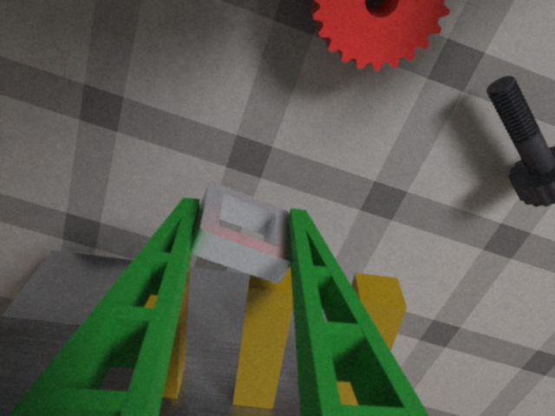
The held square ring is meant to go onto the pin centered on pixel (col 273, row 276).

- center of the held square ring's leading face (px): (237, 241)
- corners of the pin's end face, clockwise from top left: (251, 259), (295, 265), (295, 294), (248, 288)
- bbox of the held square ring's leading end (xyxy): [188, 202, 279, 285]
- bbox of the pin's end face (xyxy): [248, 259, 295, 294]
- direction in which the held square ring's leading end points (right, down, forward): [-0.43, 0.78, 0.45]
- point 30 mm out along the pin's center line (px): (292, 157)
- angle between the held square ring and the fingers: 89.3°
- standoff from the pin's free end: 11 mm
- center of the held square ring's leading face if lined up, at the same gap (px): (279, 236)
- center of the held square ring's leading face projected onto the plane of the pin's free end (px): (232, 282)
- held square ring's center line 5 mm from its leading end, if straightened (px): (239, 221)

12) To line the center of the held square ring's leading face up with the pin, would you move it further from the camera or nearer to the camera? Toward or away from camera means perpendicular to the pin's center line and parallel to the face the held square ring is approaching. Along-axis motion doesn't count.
further

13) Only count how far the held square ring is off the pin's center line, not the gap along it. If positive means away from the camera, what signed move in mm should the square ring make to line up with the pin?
+4 mm

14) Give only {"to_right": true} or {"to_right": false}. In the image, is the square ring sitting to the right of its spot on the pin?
{"to_right": false}

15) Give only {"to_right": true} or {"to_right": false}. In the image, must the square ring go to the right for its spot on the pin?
{"to_right": true}

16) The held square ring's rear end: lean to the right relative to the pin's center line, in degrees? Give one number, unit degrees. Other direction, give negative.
+17.4

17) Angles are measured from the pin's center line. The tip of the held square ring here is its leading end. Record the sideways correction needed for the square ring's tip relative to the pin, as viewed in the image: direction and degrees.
Right, 17.4°

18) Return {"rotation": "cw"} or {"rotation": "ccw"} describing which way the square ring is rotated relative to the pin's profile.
{"rotation": "ccw"}

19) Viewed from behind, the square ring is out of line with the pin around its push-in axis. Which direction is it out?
Counterclockwise
